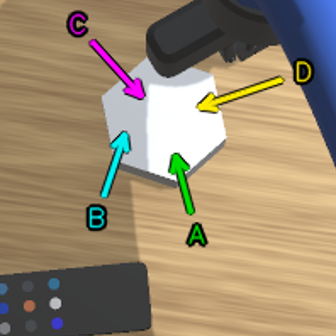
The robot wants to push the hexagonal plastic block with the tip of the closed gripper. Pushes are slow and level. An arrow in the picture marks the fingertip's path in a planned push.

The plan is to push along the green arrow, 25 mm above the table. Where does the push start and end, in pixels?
From [190, 211] to [175, 156]

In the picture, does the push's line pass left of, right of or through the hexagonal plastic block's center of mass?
Through it

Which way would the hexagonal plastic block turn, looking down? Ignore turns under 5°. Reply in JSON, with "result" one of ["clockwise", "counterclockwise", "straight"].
{"result": "straight"}
